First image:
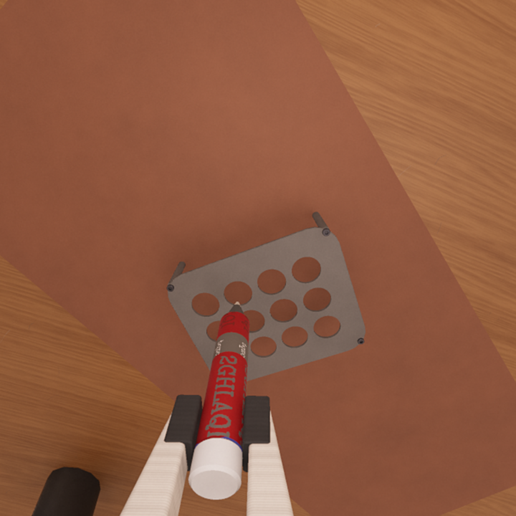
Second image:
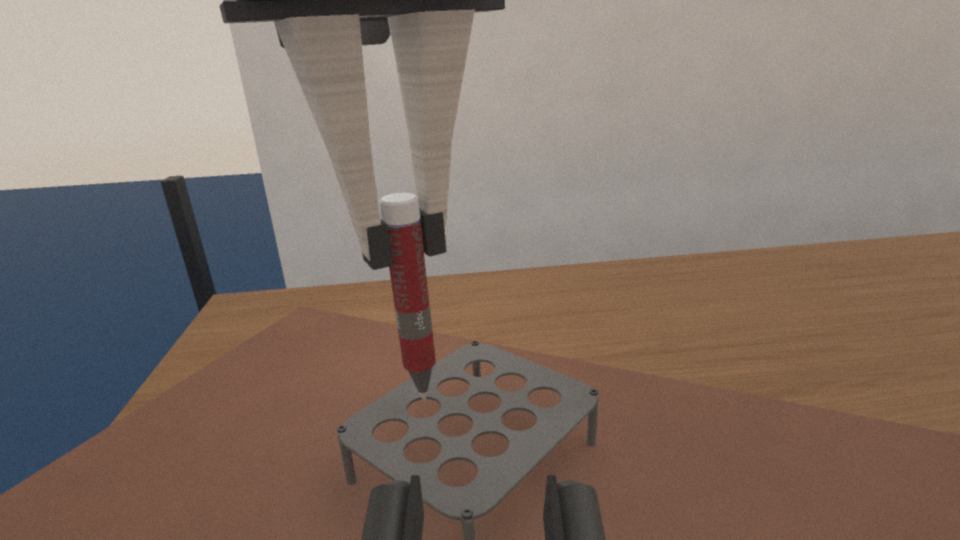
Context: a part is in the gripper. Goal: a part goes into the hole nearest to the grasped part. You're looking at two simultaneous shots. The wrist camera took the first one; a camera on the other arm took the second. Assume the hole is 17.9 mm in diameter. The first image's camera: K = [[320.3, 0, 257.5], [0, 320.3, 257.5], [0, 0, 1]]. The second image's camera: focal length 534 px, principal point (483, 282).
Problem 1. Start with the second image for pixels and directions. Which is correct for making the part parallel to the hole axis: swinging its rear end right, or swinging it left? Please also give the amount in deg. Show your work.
Leading end at (424, 399)
50 mm back along its center line: (413, 312)
If it were straight, that would be at (414, 312)
The difference has a component of 1.7 px left
At about 2.15 px/mm, that's 1.7 / 2.15 = 0.8 mm
Its rear end leans asin(0.8 / 50) = 1° that way, so its leading end points right
Answer: 1° right

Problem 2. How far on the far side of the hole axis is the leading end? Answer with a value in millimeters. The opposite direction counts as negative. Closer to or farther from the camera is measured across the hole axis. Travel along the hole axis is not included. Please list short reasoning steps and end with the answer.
The second image: leading end at (424, 399), hole at (423, 407)
The first image: leading end at (237, 302), hole at (238, 293)
Let g be the gap along the axis, d the offset away from the second image's camera, and s the offset to the right in the second image
s ≈ 0.7 mm
In the second image it looks 3.8 mm out along the axis: 0.8 g + 0.6 d = 3.8
In the first image it looks 5.4 mm out along the axis: 0.51 g - 0.84 d + 0.19 s = 5.4
Solving: g = 6.5 mm, d = -2.3 mm
Answer: -2.3
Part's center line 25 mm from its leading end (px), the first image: (234, 327)
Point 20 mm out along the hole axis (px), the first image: (236, 311)
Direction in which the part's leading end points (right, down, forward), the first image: [0.01, -0.40, 0.92]
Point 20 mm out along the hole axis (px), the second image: (420, 374)
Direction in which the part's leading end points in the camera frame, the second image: [0.06, 0.90, 0.42]
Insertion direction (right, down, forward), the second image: [0.04, 0.91, 0.42]
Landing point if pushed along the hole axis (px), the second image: (425, 409)
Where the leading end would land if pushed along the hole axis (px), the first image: (238, 297)

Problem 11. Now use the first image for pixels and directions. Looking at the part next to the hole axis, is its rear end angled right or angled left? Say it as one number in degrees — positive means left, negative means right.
1

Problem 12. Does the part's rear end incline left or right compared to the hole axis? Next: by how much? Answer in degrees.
1° left
